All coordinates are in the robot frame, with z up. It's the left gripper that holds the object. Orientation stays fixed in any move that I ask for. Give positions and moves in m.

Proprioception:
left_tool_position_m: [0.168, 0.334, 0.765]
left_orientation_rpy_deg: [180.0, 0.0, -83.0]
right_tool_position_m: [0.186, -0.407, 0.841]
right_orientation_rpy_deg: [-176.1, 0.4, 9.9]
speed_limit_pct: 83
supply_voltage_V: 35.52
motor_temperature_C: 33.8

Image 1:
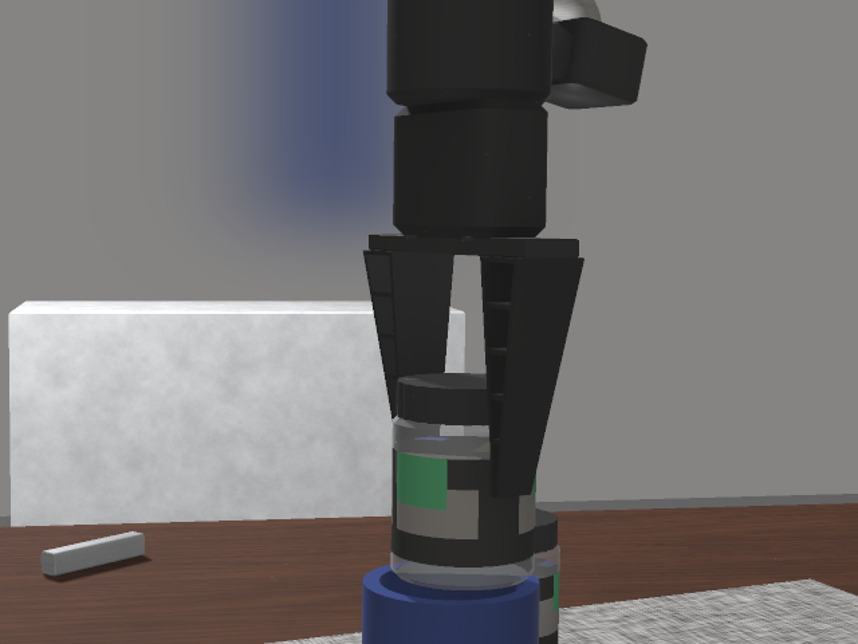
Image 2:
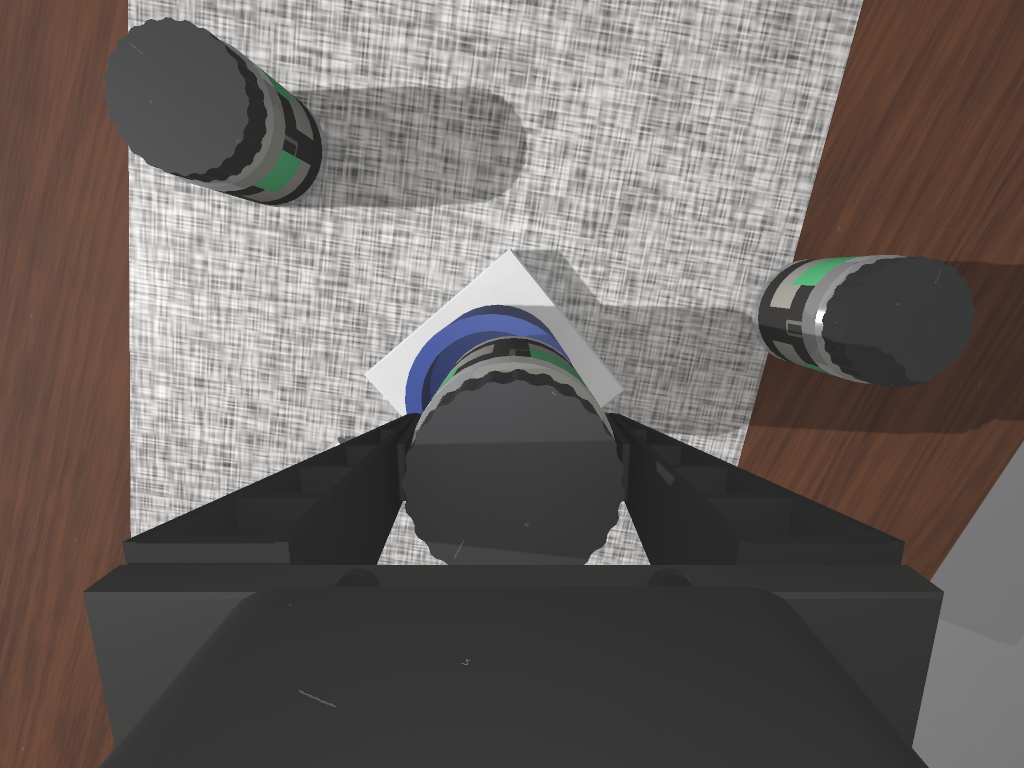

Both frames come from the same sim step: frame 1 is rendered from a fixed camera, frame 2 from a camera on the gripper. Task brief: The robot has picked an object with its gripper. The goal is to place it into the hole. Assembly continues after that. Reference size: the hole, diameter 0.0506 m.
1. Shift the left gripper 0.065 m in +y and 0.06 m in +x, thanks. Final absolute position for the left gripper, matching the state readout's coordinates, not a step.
[0.228, 0.399, 0.765]
